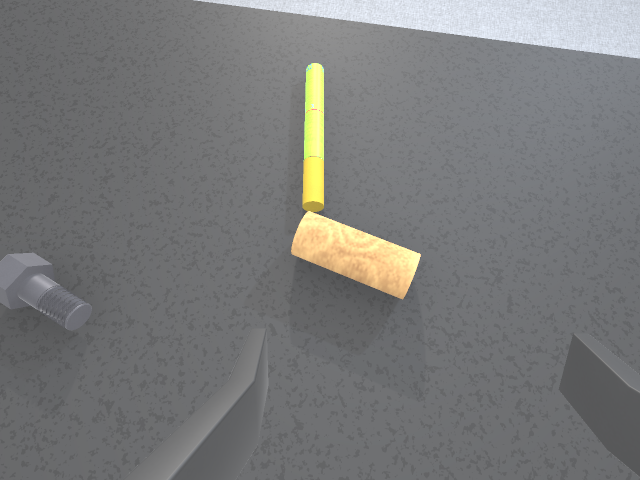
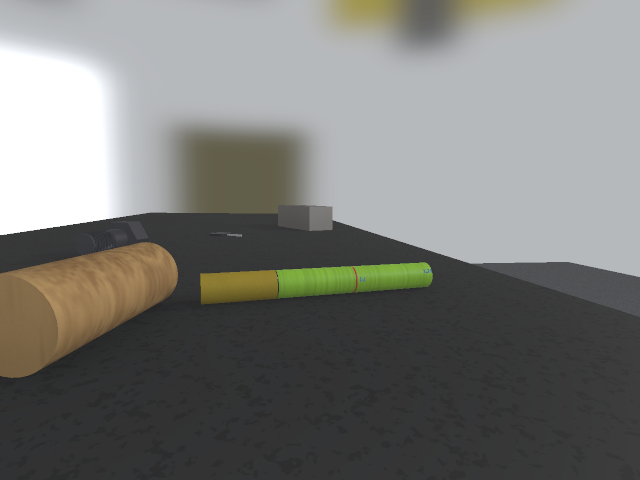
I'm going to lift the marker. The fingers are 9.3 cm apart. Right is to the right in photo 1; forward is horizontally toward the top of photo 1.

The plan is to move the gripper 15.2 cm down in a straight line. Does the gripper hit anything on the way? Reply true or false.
true
